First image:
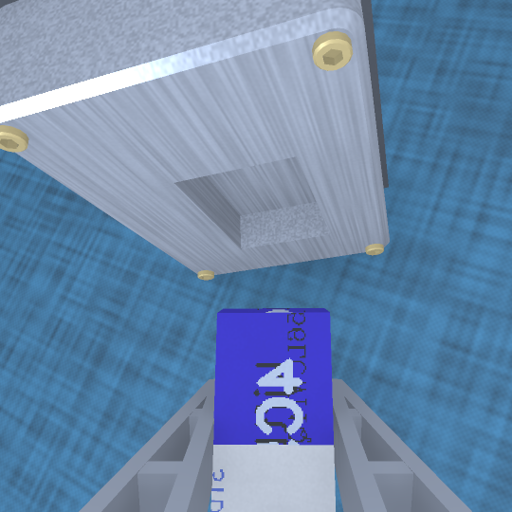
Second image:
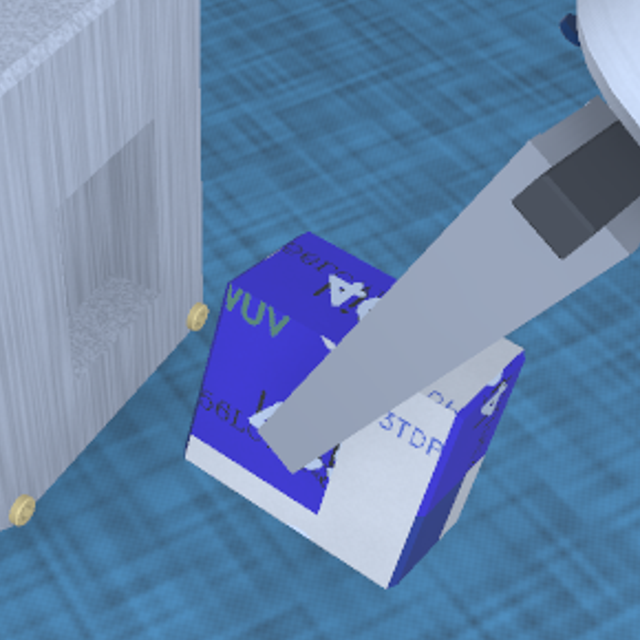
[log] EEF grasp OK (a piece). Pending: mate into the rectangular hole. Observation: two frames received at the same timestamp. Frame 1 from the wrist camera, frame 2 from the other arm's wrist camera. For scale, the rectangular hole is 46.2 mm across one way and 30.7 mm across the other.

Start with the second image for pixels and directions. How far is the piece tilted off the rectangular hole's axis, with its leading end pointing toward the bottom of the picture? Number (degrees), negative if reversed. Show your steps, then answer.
Leading end at [241, 342]
30 mm back along its center line: [374, 422]
If it were straight, that would be at [382, 406]
The difference has a component of 18.1 px toward the bottom of the picture
At about 5.53 px/mm, that's 18.1 / 5.53 = 3.3 mm
Its tail end leans asin(3.3 / 30) = 6° that way, so its leading end points toward the top of the picture
So: -6
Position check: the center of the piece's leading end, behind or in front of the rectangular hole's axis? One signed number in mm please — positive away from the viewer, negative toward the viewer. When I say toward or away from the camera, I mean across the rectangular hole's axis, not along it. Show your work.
The second image: leading end at [241, 342], rectangular hole at [113, 254]
The first image: leading end at [276, 319], rectangular hole at [263, 212]
Let g be the gap along the axis, d the offset away from the second image's camera, and s the offset downward in the second image
s ≈ 5.4 mm
In the second image it looks 28.8 mm out along the axis: 0.89 g + 0.45 d = 28.8
In the first image it looks 2.3 mm across the axis (right is positive): 0.84 d - 0.55 s = 2.3
Solving: g = 29.2 mm, d = 6.3 mm
So: +6.3
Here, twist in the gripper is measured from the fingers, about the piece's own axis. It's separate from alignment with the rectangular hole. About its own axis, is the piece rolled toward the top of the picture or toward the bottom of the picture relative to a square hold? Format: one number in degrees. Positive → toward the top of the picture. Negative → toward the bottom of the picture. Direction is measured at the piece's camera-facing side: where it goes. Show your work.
Across its leading end, its midline runs from [219, 420] to [264, 258]
Square in the fingers, that would run from [217, 422] to [266, 257]
So it's rolled about 2° toward the bottom of the picture
So: -2
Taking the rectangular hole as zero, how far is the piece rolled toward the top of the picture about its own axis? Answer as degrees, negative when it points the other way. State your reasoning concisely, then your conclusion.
Across its leading end, its midline runs from [219, 420] to [264, 258]
Matched to the rectangular hole, that would run from [233, 407] to [249, 270]
So it's rolled about 14° toward the top of the picture
So: +14
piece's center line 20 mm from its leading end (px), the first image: [276, 393]
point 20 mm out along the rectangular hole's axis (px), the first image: [266, 279]
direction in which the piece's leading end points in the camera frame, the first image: [0.00, -0.97, 0.23]
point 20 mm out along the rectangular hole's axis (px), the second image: [200, 293]
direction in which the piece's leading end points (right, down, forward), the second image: [-0.78, -0.47, 0.41]
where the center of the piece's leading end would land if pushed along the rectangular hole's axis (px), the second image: [115, 286]
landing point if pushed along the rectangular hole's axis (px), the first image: [271, 224]
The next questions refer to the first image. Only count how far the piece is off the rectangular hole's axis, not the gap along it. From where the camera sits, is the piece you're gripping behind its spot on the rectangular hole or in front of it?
Behind
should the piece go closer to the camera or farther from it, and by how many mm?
closer to the camera, 8.0 mm
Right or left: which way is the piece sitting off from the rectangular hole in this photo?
right
